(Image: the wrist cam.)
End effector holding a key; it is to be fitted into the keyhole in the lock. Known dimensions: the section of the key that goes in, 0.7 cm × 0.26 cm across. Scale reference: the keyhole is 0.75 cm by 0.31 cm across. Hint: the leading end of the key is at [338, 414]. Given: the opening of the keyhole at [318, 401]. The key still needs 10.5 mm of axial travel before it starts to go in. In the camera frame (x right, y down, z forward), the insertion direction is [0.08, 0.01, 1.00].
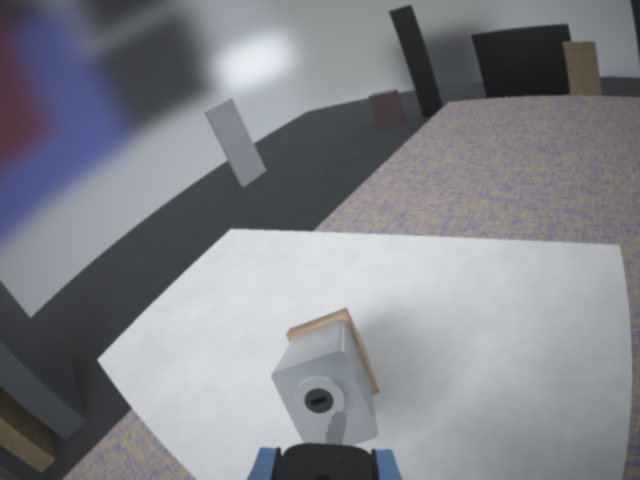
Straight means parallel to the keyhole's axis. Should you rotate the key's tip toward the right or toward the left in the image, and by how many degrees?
Toward the left, 3.9°

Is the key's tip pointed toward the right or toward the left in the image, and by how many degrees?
Toward the right, 3.9°

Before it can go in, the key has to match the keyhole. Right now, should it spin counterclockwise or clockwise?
counterclockwise

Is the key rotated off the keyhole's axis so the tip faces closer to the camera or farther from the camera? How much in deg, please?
farther, 6.9 degrees

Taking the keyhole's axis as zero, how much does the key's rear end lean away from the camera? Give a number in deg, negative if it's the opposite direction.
-6.9
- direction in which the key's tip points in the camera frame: [0.14, 0.14, 0.98]
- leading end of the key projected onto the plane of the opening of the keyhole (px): [339, 402]
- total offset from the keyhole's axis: 8.9 mm
